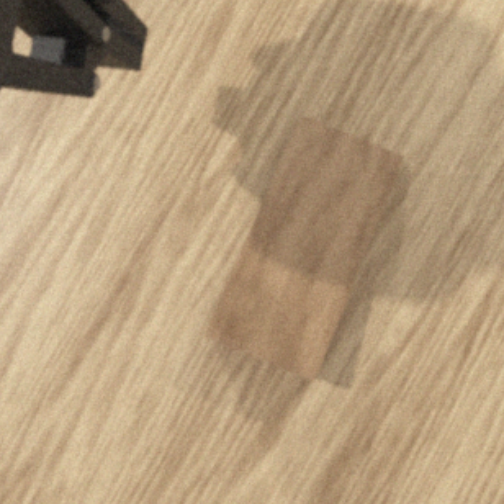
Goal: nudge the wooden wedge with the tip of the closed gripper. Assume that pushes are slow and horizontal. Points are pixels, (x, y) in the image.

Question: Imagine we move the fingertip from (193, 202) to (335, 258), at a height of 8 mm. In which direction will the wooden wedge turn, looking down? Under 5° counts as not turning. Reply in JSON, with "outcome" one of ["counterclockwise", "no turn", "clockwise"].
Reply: {"outcome": "clockwise"}

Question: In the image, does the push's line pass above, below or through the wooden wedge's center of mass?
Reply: Above it

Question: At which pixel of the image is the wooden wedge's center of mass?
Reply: (295, 272)
